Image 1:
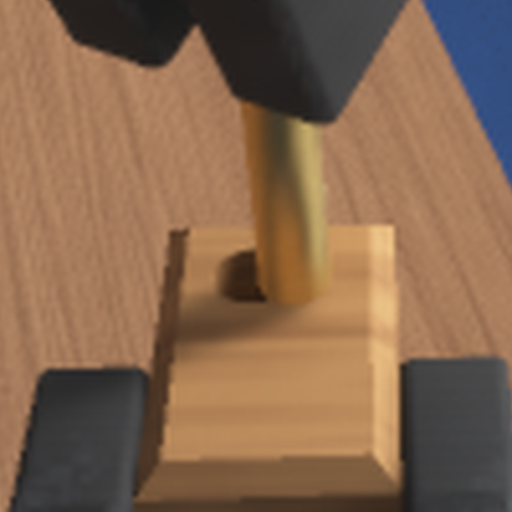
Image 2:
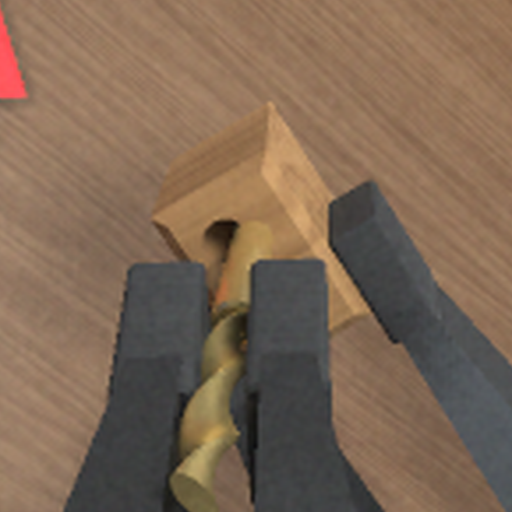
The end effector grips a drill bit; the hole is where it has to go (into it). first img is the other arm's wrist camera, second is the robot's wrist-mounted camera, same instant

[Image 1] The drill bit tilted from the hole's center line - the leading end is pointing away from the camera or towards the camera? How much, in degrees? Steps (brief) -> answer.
If it were straight, the drill bit would be seen about 47° from end-on
It's seen about 49° from end-on
Its rear end leans 49 - 47 = 2° away from the camera, so its leading end points towards the camera
=> 2° towards
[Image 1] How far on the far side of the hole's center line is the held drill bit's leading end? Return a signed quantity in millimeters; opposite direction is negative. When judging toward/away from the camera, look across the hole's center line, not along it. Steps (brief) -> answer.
Image 1: leading end at (295, 286), hole at (253, 275)
Image 2: leading end at (253, 238), hole at (225, 240)
Let g be the gap along the axis, d the offset away from image 1's camera, and s the offset to the right in image 1
s ≈ 3.2 mm
In image 1 it looks -1.1 mm out along the axis: 0.74 g + 0.67 d - 0.01 s = -1.1
In image 2 it looks -0.8 mm out along the axis: 0.35 g - 0.65 d - 0.68 s = -0.8
Solving: g = 0.3 mm, d = -1.9 mm
=> -1.9
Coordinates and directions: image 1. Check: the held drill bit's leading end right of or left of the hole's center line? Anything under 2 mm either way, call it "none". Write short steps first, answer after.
Leading end at (295, 286), hole at (253, 275)
Gap along the axis ≈ 0.2 mm
Pushed straight in, it lands at (296, 288)
Its miss has a component of 41.6 px right
Scale that way ≈ 13.02 px/mm
Offset = 41.6 / 13.02 = 3.2 mm
=> right
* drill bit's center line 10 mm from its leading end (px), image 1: (286, 183)
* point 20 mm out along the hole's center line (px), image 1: (236, 65)
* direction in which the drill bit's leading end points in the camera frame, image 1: [0.02, 0.84, 0.55]
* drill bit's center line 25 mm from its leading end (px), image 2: (236, 313)
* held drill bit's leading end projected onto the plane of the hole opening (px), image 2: (253, 238)
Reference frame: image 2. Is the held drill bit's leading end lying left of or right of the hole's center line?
right
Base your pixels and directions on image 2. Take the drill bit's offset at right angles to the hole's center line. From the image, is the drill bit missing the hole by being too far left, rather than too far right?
No
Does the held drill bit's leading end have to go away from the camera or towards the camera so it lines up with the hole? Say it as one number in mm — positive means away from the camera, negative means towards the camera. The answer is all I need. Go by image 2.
0.9
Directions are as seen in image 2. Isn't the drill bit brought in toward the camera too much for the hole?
Yes
